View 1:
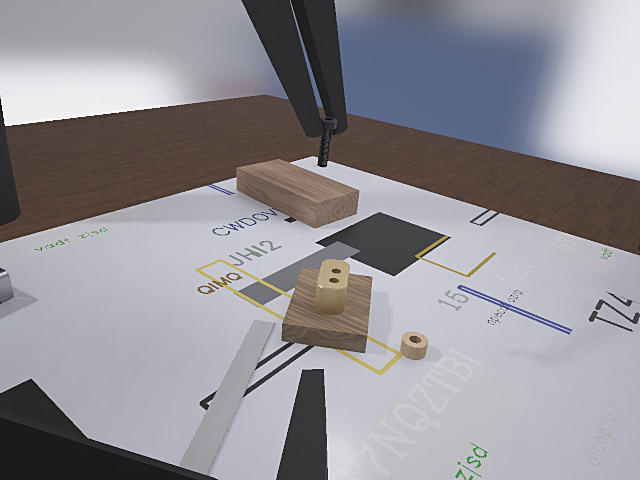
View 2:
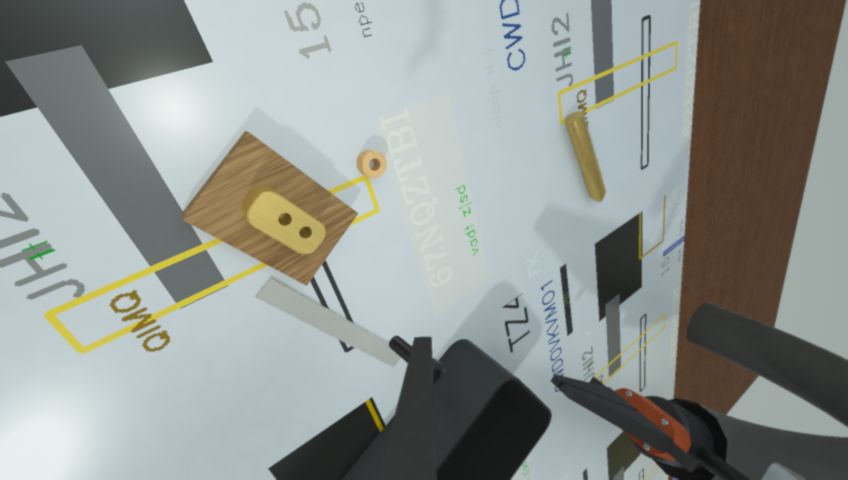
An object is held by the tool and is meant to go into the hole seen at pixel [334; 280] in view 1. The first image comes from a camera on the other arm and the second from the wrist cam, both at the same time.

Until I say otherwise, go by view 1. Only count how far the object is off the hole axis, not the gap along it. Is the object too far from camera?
No
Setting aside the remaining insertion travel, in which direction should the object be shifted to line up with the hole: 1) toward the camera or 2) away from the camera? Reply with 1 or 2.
2
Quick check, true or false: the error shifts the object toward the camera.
True
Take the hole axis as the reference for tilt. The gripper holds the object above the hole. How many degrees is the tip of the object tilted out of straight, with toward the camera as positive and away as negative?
-3°
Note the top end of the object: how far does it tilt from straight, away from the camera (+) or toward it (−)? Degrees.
-3°
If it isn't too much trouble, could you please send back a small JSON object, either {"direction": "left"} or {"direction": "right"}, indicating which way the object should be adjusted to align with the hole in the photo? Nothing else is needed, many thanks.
{"direction": "right"}
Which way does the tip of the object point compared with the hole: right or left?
Left
